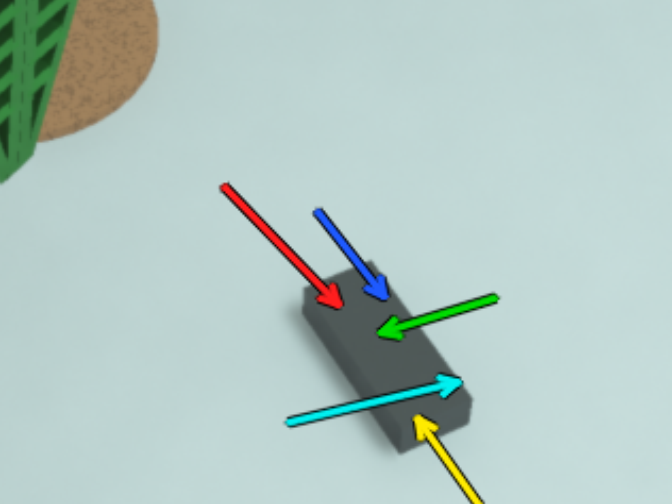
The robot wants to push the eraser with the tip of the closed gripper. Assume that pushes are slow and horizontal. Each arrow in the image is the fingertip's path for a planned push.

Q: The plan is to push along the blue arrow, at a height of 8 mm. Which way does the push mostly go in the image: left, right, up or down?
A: down

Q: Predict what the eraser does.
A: It slides, and turns clockwise by about 10° (seen from above).
